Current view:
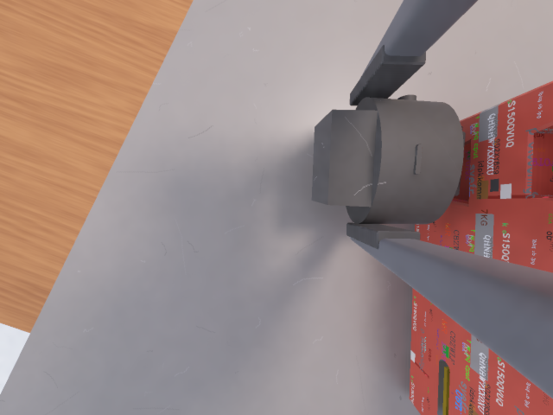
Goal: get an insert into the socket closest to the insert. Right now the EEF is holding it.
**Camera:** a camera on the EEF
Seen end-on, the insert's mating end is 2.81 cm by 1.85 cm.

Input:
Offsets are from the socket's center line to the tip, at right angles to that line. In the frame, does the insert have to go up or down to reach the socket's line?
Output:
It has to go down in the frame.
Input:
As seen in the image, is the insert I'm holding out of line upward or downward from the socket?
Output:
upward
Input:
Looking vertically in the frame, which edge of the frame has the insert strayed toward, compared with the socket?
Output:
The top edge
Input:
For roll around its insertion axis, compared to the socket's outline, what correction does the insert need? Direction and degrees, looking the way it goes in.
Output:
Counterclockwise 5°
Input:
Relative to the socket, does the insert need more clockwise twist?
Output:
No.
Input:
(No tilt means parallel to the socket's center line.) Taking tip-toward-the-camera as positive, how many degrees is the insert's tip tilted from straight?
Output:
-3 degrees
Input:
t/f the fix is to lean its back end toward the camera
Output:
false
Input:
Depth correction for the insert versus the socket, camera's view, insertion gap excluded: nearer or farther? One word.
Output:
farther
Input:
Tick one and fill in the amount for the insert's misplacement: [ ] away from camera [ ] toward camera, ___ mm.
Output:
Toward camera, 3.9 mm
